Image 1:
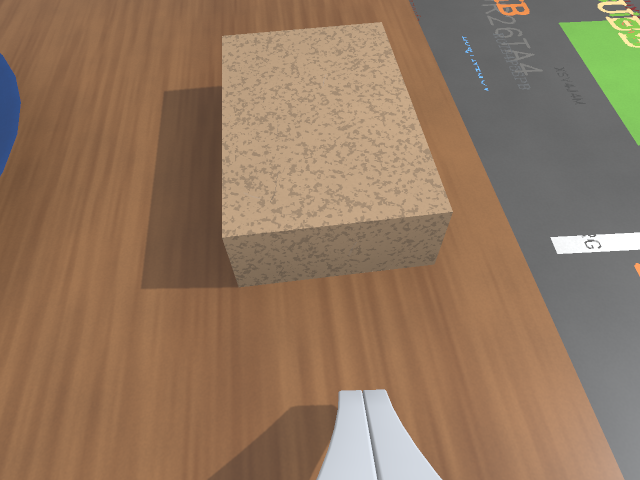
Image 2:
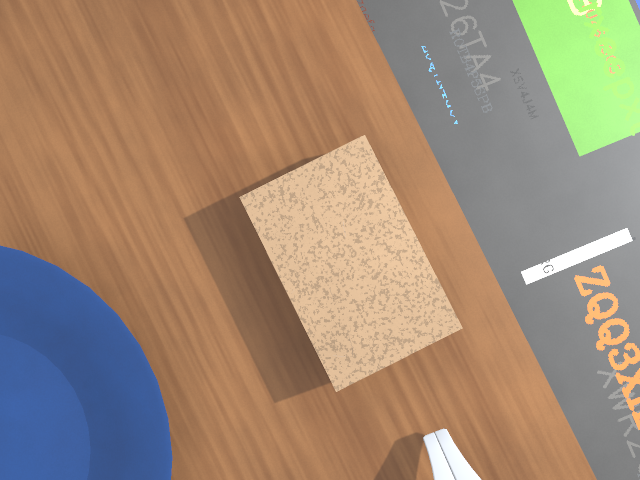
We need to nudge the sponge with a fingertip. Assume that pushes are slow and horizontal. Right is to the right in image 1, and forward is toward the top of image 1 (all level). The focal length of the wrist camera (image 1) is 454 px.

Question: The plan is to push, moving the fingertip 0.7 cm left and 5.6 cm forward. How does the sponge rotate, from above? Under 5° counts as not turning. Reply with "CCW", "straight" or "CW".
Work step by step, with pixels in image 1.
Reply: The push goes from (362, 395) to (333, 233).
In image 1, it goes mostly up.
The center of mass is at (318, 139). Projected to the push's height, it's at (318, 147).
The push's line passes through the center of mass.
Pushing up, through the center of mass, slides it with almost no turn.
Answer: straight

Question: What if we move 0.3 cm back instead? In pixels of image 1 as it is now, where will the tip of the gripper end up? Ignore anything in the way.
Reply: (362, 408)

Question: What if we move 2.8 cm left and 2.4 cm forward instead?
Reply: (266, 318)

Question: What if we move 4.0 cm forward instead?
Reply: (355, 272)
